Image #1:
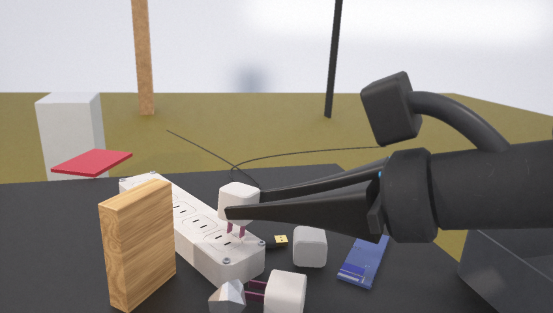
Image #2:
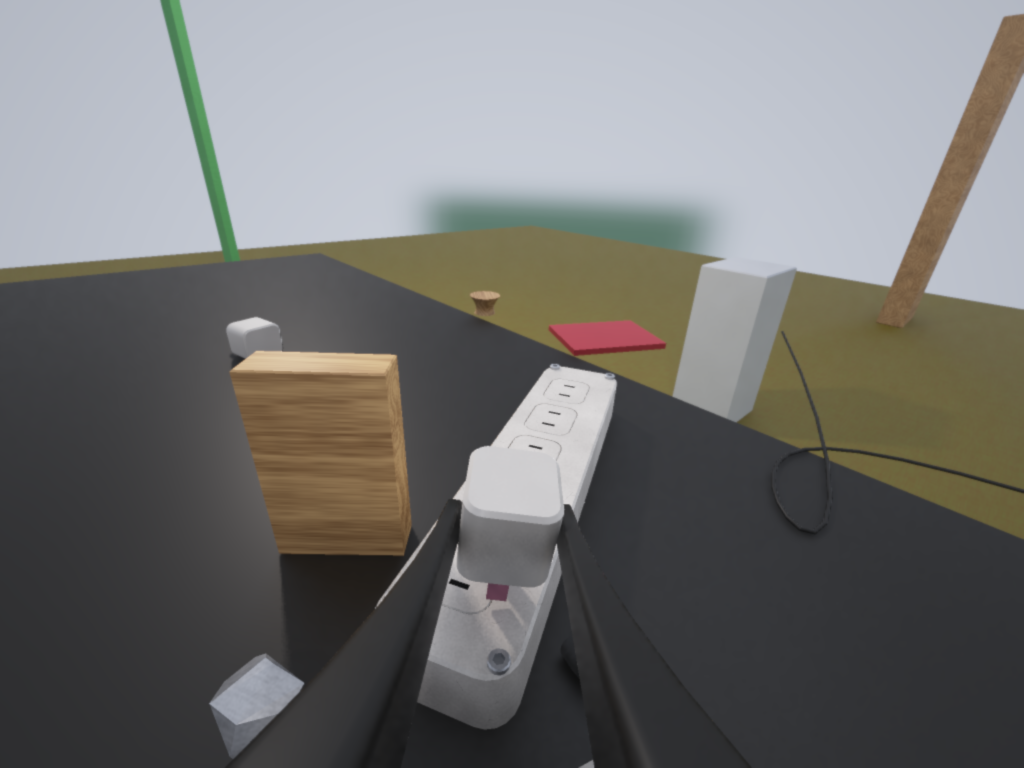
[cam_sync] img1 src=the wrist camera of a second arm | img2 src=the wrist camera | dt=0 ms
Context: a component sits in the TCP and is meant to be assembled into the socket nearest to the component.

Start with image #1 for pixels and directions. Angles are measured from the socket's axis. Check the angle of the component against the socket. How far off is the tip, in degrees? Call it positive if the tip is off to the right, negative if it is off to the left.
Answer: -4.7°

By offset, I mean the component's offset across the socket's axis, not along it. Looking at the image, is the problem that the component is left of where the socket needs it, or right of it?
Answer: It's right of it.

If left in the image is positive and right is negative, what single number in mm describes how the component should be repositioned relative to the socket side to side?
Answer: +10.6 mm

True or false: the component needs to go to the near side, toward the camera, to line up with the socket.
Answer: True

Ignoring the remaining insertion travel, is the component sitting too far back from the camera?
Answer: Yes.

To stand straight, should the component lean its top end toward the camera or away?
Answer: toward

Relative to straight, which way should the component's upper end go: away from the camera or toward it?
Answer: Its upper end should go toward the camera.

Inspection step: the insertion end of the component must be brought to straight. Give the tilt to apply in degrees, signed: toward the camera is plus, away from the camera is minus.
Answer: -3.6°

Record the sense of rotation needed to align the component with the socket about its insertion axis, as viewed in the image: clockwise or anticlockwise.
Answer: clockwise

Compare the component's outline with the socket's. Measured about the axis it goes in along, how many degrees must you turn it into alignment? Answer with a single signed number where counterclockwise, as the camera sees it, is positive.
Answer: -18.5 degrees
